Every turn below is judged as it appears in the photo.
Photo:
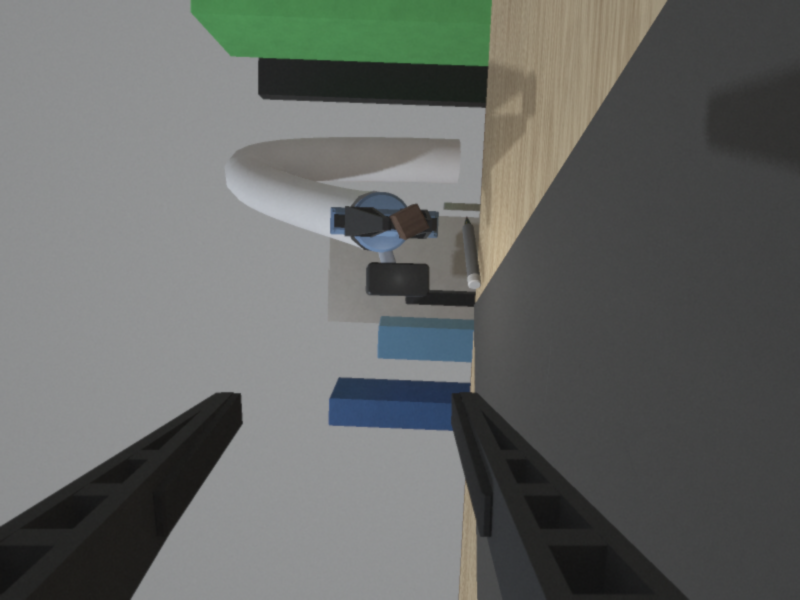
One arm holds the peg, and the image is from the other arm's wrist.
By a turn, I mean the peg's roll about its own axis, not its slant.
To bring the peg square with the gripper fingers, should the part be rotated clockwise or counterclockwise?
clockwise
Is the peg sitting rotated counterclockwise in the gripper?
yes
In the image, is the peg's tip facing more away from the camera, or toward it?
toward
